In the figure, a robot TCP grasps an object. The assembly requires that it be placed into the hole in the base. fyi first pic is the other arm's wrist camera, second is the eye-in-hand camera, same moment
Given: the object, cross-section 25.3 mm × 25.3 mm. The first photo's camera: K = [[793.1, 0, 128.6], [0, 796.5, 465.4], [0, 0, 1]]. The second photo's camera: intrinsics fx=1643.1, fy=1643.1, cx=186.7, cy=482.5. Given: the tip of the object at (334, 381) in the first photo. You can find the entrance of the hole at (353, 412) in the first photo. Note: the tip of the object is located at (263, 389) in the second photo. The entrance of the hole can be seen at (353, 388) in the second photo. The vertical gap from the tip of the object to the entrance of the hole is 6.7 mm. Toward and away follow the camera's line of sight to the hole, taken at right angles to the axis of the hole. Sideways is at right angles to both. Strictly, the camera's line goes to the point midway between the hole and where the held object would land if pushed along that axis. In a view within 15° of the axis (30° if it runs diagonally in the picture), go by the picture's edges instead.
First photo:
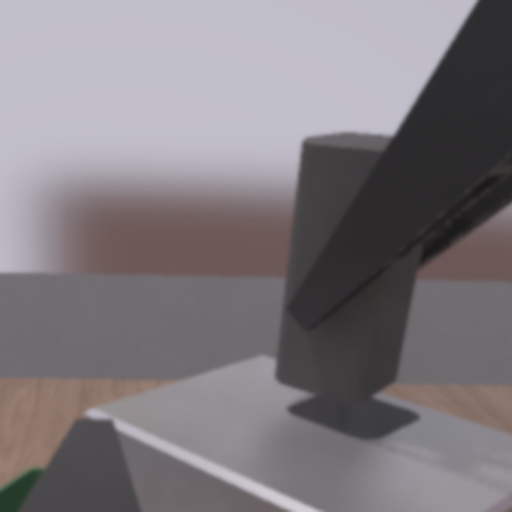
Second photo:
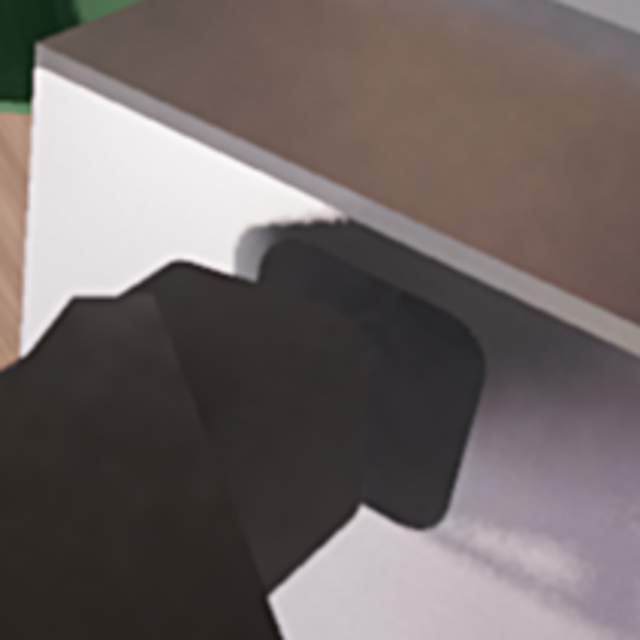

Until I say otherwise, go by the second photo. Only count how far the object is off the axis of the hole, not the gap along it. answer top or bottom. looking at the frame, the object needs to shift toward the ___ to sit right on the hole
bottom
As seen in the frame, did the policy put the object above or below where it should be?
Above
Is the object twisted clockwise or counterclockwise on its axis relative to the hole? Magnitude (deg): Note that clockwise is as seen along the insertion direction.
Counterclockwise, 8 degrees
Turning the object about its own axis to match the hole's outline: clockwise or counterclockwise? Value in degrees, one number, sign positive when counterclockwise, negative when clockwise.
-8
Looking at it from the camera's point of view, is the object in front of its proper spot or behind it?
behind
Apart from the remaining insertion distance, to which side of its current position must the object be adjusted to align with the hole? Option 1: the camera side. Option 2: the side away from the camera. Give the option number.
1
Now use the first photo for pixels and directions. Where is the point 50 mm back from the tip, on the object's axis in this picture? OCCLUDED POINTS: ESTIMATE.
(366, 175)
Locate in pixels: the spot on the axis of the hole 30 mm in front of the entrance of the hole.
(371, 295)
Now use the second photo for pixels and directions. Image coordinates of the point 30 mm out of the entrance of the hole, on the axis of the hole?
(170, 527)
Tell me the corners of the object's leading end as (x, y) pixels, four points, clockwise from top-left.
(168, 255), (367, 321), (357, 521), (174, 447)
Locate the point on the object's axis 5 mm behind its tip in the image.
(234, 411)
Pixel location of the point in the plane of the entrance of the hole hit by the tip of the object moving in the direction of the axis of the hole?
(301, 362)
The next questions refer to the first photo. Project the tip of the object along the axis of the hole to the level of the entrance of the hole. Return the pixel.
(331, 405)
